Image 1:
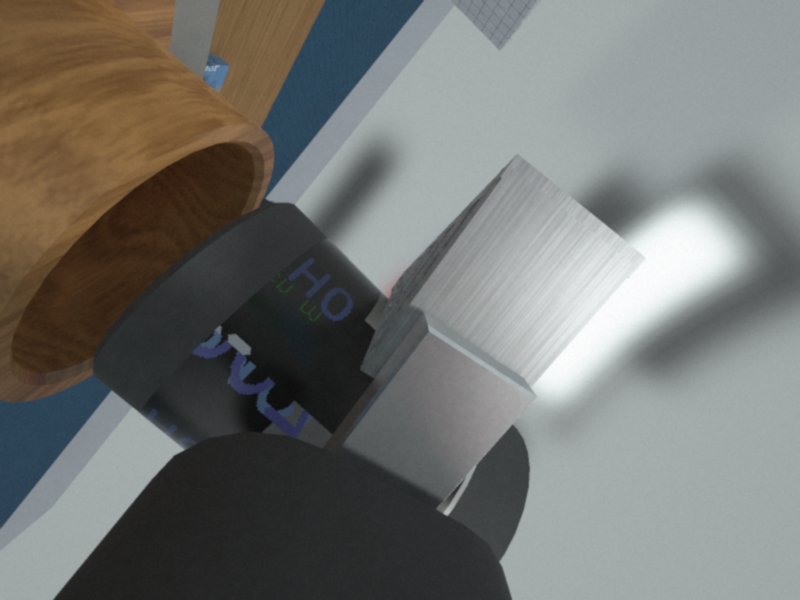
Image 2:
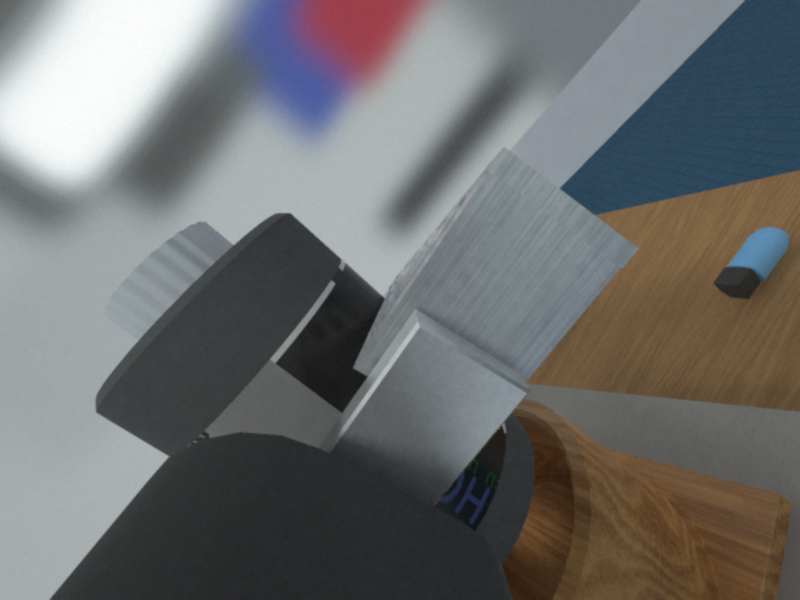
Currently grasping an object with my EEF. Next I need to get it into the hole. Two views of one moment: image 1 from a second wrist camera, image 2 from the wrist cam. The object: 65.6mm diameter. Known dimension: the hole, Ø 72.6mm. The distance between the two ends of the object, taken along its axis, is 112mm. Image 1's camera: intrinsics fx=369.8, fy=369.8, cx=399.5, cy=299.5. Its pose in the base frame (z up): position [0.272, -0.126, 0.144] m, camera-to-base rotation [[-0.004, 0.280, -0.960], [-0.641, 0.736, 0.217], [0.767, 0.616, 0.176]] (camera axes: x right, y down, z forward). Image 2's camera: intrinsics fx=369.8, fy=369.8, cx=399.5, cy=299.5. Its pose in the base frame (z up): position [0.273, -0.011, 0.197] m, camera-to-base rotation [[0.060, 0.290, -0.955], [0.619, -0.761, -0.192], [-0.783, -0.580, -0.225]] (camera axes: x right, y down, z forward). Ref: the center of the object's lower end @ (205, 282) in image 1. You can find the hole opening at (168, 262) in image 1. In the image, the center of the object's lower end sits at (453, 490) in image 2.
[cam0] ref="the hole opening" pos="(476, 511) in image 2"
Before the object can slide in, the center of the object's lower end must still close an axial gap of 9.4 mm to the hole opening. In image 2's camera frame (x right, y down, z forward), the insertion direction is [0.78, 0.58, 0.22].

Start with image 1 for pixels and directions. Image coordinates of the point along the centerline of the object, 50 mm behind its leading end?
(335, 400)
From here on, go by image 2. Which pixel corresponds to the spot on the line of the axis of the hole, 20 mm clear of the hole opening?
(430, 483)
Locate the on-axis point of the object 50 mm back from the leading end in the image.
(342, 406)
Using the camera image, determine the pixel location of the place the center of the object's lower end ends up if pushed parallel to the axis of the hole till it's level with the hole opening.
(473, 503)
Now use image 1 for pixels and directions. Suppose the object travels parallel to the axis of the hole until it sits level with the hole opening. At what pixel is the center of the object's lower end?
(175, 260)
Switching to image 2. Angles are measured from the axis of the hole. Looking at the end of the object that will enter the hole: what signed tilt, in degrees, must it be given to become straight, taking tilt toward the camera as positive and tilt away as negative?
5.1°
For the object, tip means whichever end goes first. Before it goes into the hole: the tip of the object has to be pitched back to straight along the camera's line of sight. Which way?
Toward the lens
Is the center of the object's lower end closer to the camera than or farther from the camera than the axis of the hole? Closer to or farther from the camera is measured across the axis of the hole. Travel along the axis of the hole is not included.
farther
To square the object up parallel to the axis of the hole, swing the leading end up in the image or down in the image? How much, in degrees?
up, 4.1°
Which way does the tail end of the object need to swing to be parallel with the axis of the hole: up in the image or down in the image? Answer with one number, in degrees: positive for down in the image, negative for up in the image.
4.1
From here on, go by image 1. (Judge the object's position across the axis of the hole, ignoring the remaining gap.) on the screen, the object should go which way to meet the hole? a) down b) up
a
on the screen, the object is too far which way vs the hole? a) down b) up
b
